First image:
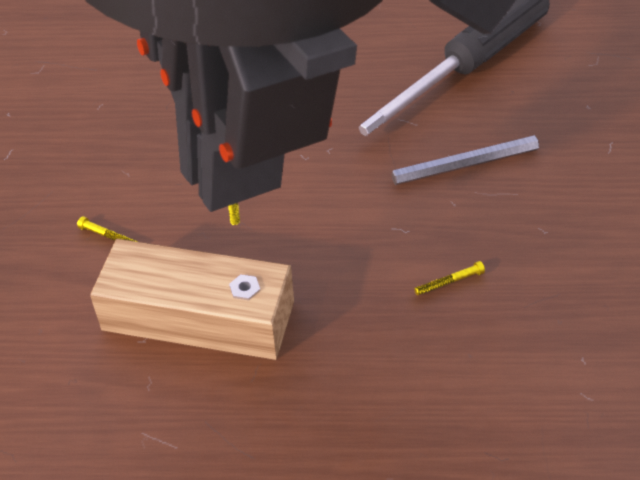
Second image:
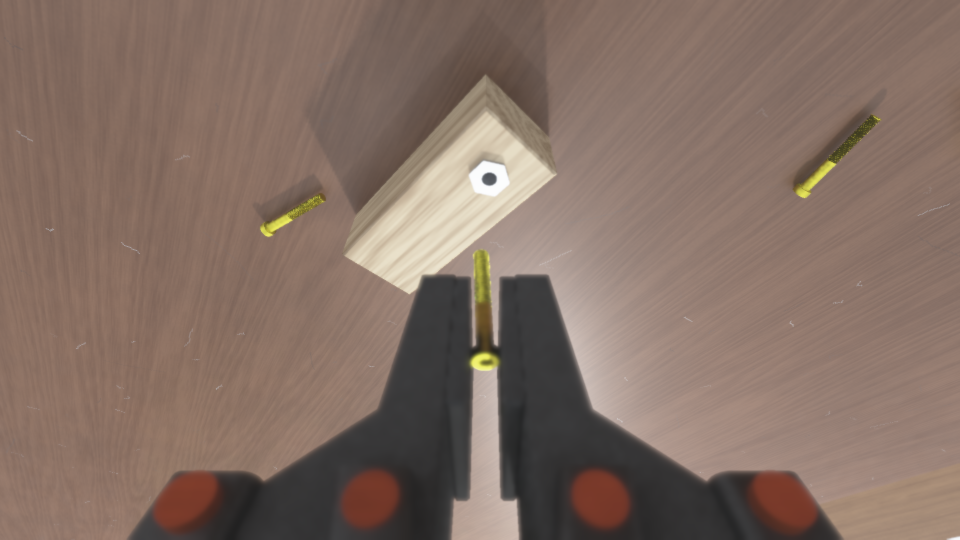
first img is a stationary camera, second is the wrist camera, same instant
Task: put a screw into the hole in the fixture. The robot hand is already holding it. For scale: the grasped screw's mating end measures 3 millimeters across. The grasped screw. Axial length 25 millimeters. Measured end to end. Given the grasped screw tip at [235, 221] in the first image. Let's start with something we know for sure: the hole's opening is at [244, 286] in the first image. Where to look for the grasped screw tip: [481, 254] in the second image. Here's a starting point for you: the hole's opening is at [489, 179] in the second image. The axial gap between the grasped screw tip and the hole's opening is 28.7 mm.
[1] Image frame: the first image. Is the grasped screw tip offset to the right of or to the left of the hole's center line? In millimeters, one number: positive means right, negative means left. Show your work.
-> Tip at [235, 221], hole at [244, 286]
Gap along the axis ≈ 28.7 mm
Pushed straight in, it lands at [243, 281]
Its miss has a component of 0.0 px left
Scale that way ≈ 3.14 px/mm
Offset = 0.0 / 3.14 = 0.0 mm
Final answer: 0.0

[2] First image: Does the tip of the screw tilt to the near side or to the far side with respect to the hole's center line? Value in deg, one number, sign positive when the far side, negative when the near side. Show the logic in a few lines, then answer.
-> Tip at [235, 221]
10 mm back along its center line: [232, 199]
If it were straight, that would be at [231, 198]
The difference has a component of 0.7 px to the near side
At about 2.47 px/mm, that's 0.7 / 2.47 = 0.3 mm
Its back end leans asin(0.3 / 10) = 2° that way, so its tip points to the far side
Final answer: 2

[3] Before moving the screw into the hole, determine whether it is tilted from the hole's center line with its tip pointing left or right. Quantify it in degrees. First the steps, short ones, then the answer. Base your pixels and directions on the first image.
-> Tip at [235, 221]
10 mm back along its center line: [232, 199]
If it were straight, that would be at [231, 198]
The difference has a component of 0.6 px right
At about 3.43 px/mm, that's 0.6 / 3.43 = 0.2 mm
Its back end leans asin(0.2 / 10) = 1° that way, so its tip points left
Final answer: left, 1°

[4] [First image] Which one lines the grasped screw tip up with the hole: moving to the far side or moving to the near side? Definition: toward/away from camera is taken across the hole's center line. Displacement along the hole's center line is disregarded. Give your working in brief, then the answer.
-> The first image: tip at [235, 221], hole at [244, 286]
The second image: tip at [481, 254], hole at [489, 179]
Let g be the gap along the axis, d the offset away from the first image's camera, and s the offset to the right in the first image
s ≈ 0.0 mm
In the first image it looks 19.6 mm out along the axis: 0.63 g + 0.78 d = 19.6
In the second image it looks 14.4 mm out along the axis: 0.53 g - 0.33 d - 0.78 s = 14.4
Solving: g = 28.5 mm, d = 2.1 mm
Final answer: near side
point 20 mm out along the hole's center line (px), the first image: [238, 245]
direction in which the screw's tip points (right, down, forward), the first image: [0.02, 0.63, 0.78]
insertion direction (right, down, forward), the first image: [0.04, 0.65, 0.76]
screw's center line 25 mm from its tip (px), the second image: [485, 361]
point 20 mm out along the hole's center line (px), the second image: [490, 230]
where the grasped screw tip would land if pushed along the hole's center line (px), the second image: [481, 176]
